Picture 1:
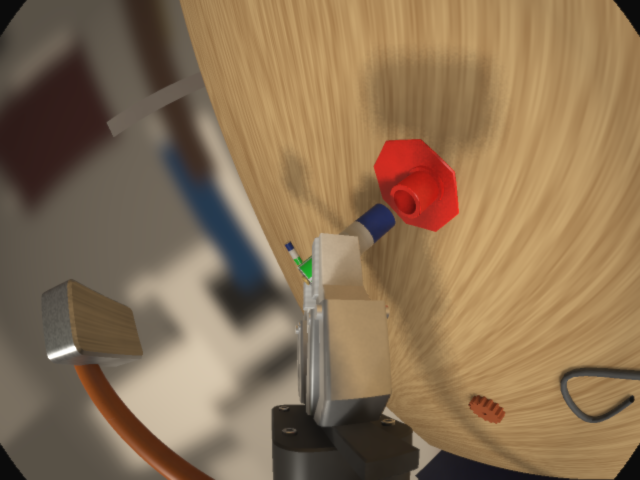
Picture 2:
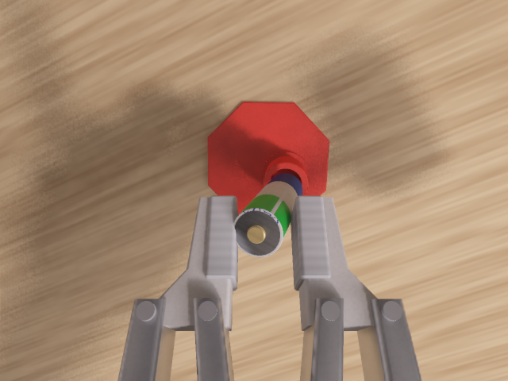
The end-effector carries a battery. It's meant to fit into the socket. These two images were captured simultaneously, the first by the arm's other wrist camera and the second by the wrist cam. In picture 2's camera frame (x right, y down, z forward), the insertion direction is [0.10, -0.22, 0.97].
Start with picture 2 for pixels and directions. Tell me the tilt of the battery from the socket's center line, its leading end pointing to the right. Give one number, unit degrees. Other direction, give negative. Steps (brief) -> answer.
Leading end at (285, 190)
50 mm back along its center line: (256, 233)
If it were straight, that would be at (284, 233)
The difference has a component of 27.2 px to the left
At about 3.7 px/mm, that's 27.2 / 3.7 = 7.4 mm
Its rear end leans asin(7.4 / 50) = 9° that way, so its leading end points to the right
=> 9

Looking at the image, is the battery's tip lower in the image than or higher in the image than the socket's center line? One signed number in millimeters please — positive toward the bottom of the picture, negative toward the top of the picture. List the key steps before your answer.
Leading end at (285, 190), socket at (285, 184)
Gap along the axis ≈ 15.4 mm
Pushed straight in, it lands at (285, 182)
Its miss has a component of 2.6 px toward the top of the picture
Scale that way ≈ 2.17 px/mm
Offset = 2.6 / 2.17 = 1.2 mm
=> -1.2

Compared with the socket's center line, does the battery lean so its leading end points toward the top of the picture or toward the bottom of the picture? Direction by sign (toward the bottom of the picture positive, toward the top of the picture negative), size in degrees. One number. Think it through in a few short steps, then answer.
Leading end at (285, 190)
50 mm back along its center line: (256, 233)
If it were straight, that would be at (284, 233)
The difference has a component of 1.4 px toward the bottom of the picture
At about 3.49 px/mm, that's 1.4 / 3.49 = 0.4 mm
Its rear end leans asin(0.4 / 50) = 0° that way
=> 0
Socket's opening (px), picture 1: (404, 202)
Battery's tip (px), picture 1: (385, 214)
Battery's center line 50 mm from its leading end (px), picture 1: (306, 279)
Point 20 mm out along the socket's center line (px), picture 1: (381, 221)
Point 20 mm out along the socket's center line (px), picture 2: (285, 195)
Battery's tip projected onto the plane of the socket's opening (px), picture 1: (403, 200)

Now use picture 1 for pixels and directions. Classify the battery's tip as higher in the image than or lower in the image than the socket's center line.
Higher
